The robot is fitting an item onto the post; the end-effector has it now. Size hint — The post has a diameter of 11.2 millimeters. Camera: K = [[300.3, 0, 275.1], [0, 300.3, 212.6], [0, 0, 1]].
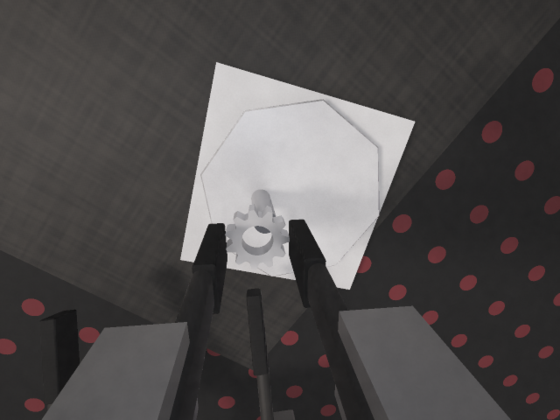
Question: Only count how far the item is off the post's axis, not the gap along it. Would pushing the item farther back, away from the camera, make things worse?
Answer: Yes
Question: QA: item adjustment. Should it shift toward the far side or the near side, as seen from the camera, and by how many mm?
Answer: Near side, 2.8 mm
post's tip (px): (265, 222)
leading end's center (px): (256, 233)
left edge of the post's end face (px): (253, 224)
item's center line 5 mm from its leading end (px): (257, 237)
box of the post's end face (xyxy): [253, 211, 277, 233]
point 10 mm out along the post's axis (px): (267, 230)
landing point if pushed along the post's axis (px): (256, 229)
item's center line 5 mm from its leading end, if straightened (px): (257, 238)
